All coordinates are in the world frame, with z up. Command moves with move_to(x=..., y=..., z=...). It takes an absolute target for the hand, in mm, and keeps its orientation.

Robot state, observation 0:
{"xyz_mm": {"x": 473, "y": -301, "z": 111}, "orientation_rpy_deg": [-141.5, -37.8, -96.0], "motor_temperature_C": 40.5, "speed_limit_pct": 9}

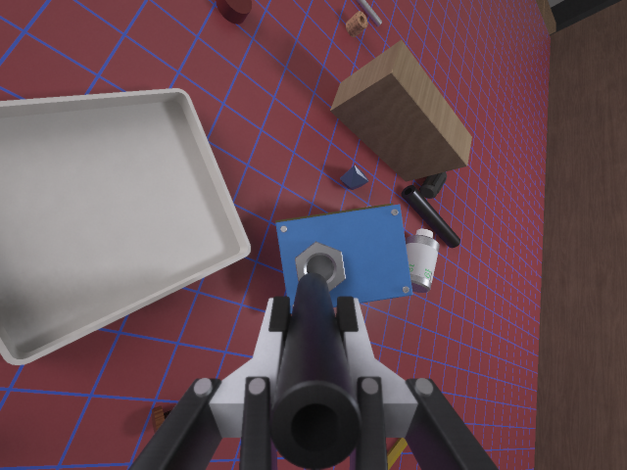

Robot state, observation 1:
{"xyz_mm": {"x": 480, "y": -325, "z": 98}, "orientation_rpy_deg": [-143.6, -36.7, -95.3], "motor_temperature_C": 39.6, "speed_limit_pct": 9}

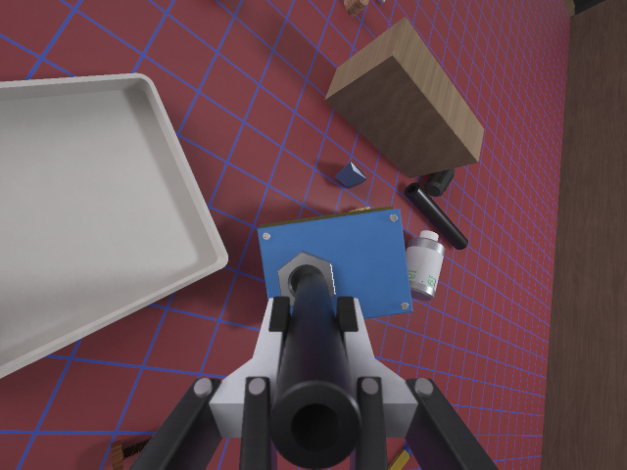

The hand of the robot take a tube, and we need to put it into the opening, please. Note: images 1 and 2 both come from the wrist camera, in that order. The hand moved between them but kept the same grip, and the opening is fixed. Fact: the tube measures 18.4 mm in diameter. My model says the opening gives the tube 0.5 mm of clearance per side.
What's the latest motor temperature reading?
39.6 C
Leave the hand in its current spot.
move_to(x=480, y=-325, z=98)
